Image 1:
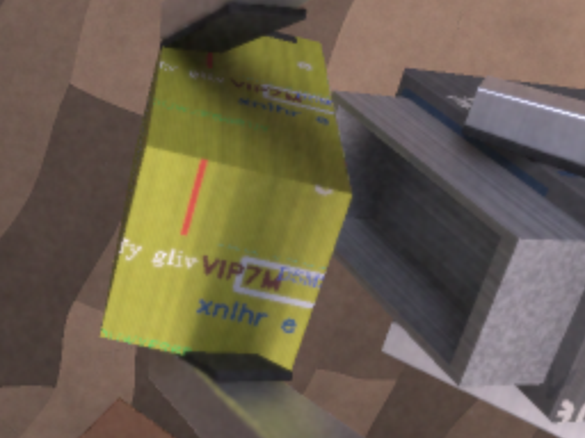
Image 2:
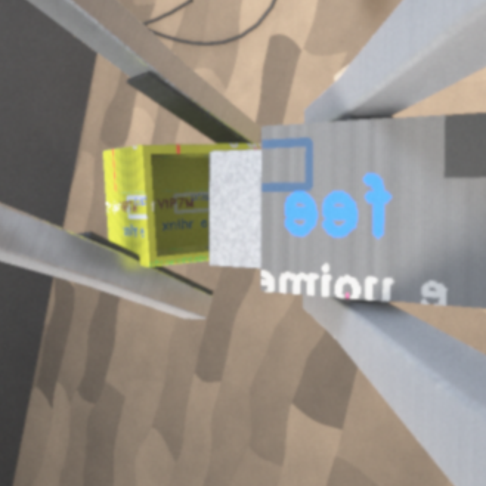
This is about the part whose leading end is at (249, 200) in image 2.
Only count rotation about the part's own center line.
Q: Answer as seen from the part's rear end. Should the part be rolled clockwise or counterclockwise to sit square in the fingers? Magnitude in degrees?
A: 27 deg counterclockwise

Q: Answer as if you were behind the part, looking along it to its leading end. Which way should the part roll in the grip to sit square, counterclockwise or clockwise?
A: Counterclockwise

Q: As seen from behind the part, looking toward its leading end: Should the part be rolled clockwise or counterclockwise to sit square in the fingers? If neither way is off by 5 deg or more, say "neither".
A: Counterclockwise
